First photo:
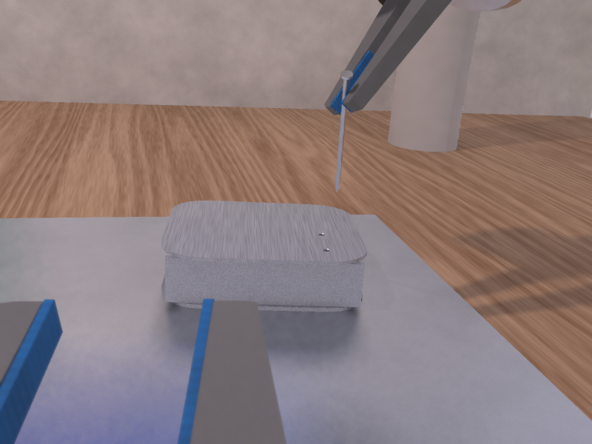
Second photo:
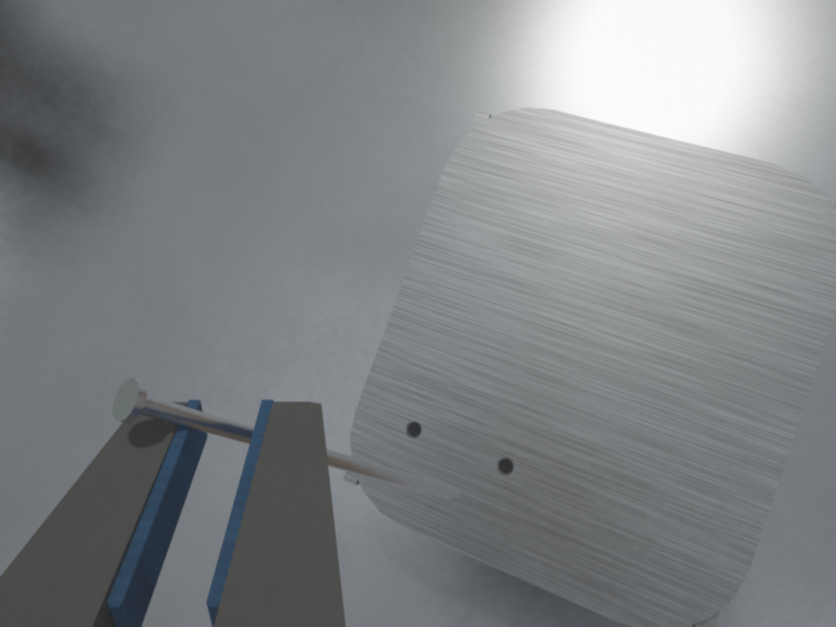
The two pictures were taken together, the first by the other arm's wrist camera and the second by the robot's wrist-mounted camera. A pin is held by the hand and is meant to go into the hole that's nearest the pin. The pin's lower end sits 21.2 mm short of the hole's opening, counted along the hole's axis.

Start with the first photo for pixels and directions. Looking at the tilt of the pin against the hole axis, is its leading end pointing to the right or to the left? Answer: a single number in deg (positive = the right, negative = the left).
0
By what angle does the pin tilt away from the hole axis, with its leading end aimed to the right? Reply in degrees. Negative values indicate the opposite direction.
0
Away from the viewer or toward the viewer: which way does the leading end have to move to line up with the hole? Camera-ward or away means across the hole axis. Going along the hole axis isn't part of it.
Away
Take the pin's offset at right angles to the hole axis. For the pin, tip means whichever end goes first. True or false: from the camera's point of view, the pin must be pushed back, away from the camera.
True
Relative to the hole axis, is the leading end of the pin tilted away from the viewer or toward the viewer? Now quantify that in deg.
Away, 28°
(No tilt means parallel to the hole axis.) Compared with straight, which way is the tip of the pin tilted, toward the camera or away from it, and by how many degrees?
Away from the camera, 28°
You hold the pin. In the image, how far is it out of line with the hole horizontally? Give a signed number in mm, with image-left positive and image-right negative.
-5 mm
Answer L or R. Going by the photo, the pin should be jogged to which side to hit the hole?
L
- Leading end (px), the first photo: [337, 192]
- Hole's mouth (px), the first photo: [321, 234]
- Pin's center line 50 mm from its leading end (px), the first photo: [344, 100]
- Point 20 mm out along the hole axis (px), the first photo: [324, 192]
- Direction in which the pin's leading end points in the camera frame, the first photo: [-0.01, 0.69, 0.73]
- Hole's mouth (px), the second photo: [505, 466]
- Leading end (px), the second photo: [461, 496]
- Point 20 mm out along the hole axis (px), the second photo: [488, 472]
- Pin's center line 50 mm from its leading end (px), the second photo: [217, 425]
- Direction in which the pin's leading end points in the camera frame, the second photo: [0.62, 0.34, 0.70]
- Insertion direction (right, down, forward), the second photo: [0.26, 0.14, 0.96]
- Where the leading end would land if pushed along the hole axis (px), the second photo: [483, 485]
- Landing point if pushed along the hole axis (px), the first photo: [333, 236]
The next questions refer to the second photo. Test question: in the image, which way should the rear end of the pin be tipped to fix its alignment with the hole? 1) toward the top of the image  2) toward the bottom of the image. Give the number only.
2
